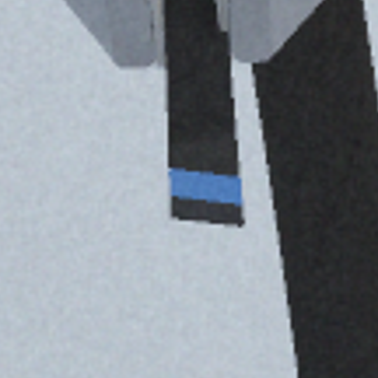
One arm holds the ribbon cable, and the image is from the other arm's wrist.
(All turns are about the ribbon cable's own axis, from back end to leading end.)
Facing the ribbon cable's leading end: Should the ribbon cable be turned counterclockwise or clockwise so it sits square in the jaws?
Counterclockwise
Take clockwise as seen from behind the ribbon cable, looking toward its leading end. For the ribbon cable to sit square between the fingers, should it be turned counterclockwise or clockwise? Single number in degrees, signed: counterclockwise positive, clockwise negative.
-19
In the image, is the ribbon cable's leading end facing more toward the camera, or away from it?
Toward
